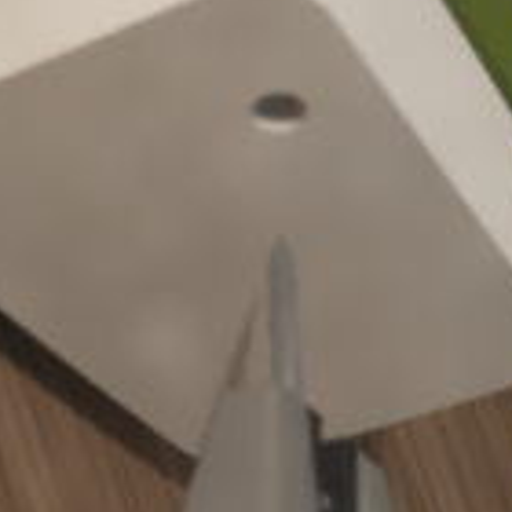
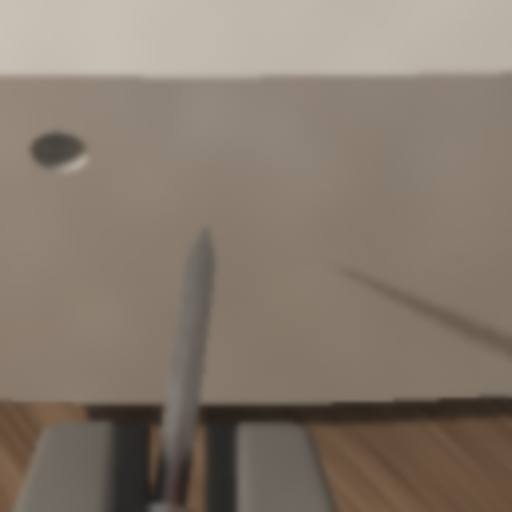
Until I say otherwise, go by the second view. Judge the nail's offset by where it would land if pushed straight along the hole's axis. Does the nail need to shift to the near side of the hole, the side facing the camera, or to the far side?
near
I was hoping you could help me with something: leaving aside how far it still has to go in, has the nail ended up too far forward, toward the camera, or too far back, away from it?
back
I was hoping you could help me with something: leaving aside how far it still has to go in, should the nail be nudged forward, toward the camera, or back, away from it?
forward
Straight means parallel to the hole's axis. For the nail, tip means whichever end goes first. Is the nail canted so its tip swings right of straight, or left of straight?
Right
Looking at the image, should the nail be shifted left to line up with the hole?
Yes
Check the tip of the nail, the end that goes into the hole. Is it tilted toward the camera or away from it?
Away from it
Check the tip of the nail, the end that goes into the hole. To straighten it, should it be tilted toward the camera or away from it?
Toward the camera
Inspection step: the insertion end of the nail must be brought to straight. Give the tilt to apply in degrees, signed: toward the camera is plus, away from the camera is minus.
2.3°
